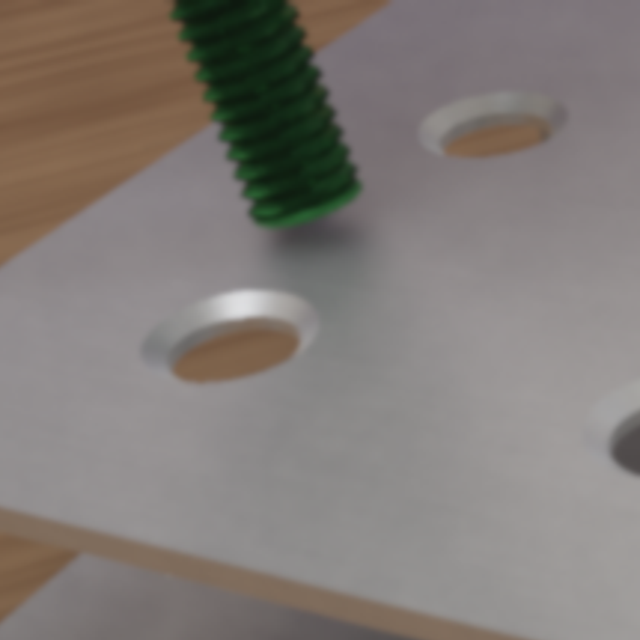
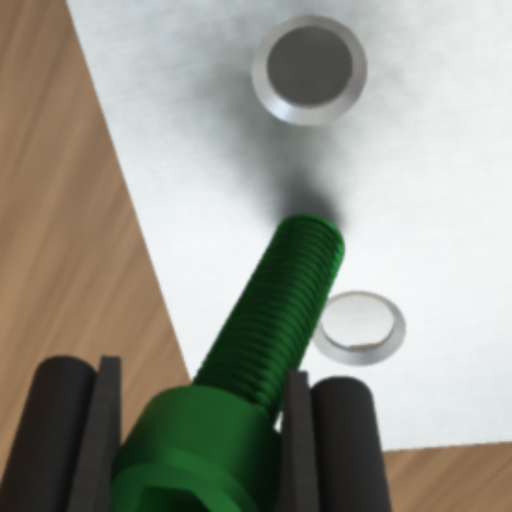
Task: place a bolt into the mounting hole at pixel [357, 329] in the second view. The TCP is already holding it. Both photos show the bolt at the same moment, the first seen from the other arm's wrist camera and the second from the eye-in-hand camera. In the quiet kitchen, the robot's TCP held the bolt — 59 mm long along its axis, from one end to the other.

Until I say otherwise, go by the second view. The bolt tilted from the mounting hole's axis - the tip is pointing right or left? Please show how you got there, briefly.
Tip at (309, 244)
50 mm back along its center line: (205, 462)
If it were straight, that would be at (294, 477)
The difference has a component of 90.3 px left
At about 8.73 px/mm, that's 90.3 / 8.73 = 10.3 mm
Its rear end leans asin(10.3 / 50) = 12° that way, so its tip points right
Answer: right

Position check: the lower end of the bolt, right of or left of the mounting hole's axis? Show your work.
Tip at (309, 244), mounting hole at (357, 329)
Gap along the axis ≈ 2.7 mm
Pushed straight in, it lands at (310, 235)
Its miss has a component of 48.8 px left
Scale that way ≈ 6.09 px/mm
Offset = 48.8 / 6.09 = 8.0 mm
Answer: left

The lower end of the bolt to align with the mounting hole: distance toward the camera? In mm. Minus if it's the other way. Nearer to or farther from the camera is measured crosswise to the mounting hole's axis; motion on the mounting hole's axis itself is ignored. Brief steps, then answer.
The second view: tip at (309, 244), mounting hole at (357, 329)
The first view: tip at (309, 206), mounting hole at (230, 335)
Let g be the gap along the axis, d the offset away from the second view's camera, and s the offset to the right in the second view
s ≈ -8.0 mm
In the second view it looks -13.6 mm out along the axis: 0.61 g + 0.8 d + 0.03 s = -13.6
In the first view it looks 10.4 mm out along the axis: 0.89 g - 0.26 d - 0.38 s = 10.4
Solving: g = 2.8 mm, d = -18.8 mm
Answer: -18.8
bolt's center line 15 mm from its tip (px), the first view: (251, 55)
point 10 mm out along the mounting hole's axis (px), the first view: (200, 236)
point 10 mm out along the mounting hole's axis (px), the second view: (357, 366)
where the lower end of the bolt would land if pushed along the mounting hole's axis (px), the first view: (315, 231)
